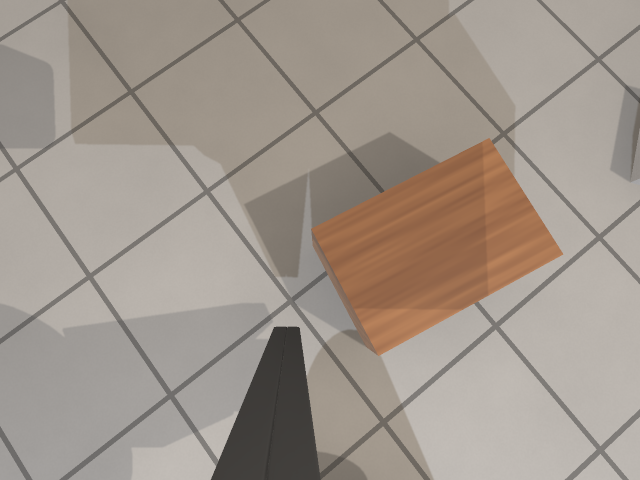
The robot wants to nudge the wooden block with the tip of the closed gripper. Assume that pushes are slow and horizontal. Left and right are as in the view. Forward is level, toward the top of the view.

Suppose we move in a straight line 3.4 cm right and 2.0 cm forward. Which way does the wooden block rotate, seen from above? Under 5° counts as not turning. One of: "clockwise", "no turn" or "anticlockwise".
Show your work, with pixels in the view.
The push goes from (287, 332) to (379, 277).
In the view, it goes mostly right.
The center of mass is at (423, 249).
The push's line passes through the center of mass.
Pushing right, through the center of mass, slides it with almost no turn.
Answer: no turn
